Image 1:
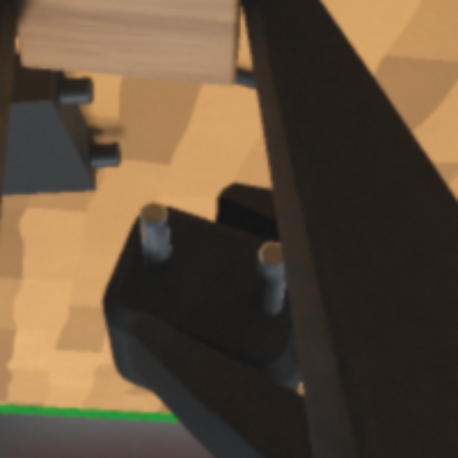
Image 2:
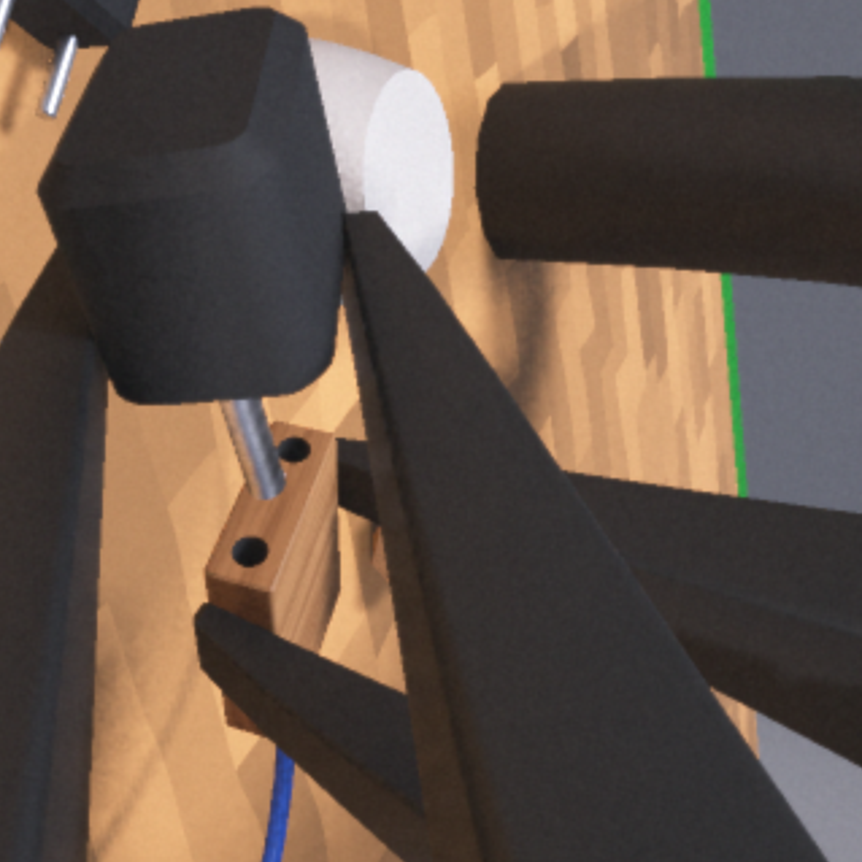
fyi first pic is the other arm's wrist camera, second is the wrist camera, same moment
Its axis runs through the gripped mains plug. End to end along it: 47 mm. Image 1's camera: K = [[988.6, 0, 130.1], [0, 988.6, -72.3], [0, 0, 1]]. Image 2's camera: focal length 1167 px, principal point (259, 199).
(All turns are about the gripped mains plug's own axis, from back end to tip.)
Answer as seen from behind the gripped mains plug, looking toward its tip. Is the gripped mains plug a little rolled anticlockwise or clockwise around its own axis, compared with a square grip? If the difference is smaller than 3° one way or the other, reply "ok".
Clockwise
